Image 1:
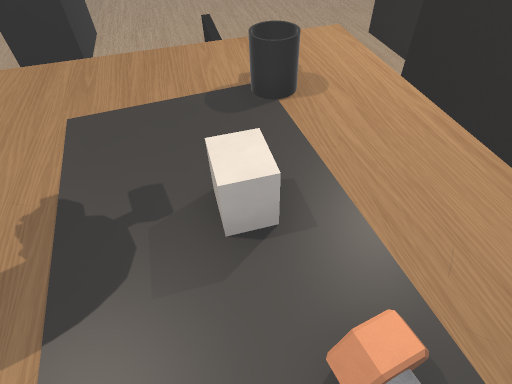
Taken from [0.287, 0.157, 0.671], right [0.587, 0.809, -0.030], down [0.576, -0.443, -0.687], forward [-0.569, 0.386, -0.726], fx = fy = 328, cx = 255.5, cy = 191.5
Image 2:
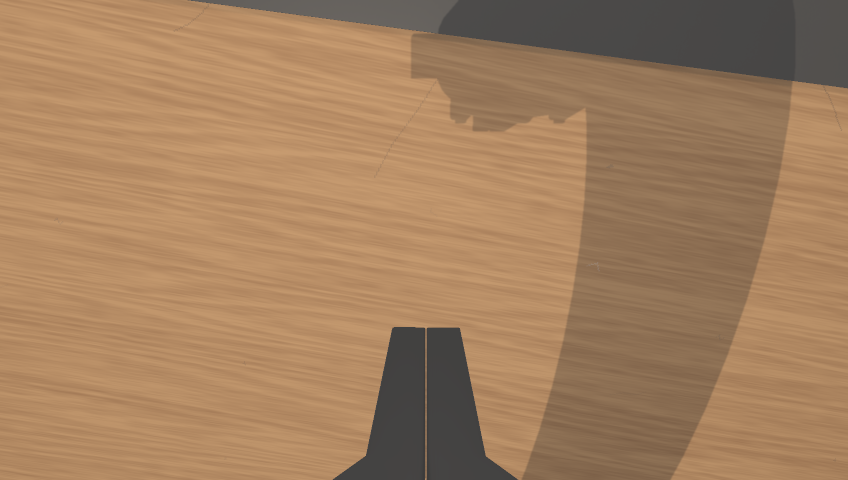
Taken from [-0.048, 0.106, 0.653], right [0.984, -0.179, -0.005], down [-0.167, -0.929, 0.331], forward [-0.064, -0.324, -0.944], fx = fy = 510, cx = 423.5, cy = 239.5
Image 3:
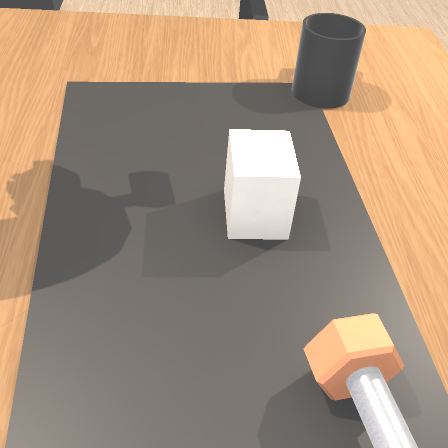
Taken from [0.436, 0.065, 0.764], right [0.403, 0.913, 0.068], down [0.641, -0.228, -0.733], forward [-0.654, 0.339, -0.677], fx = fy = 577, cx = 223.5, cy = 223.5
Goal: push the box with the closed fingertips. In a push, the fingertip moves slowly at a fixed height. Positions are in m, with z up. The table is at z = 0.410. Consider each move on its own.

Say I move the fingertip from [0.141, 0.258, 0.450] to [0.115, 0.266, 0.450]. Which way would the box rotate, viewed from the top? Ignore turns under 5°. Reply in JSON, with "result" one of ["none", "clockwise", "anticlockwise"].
{"result": "none"}

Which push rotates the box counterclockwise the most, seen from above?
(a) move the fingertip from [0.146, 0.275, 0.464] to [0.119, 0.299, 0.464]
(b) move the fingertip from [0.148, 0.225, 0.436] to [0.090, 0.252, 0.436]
(a)

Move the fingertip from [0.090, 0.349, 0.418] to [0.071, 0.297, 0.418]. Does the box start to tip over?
No.

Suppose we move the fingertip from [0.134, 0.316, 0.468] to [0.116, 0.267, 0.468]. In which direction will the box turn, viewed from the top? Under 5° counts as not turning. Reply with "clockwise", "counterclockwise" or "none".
clockwise

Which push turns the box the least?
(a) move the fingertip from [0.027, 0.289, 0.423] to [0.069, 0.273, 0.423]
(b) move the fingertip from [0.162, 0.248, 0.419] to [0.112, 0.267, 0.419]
(b)
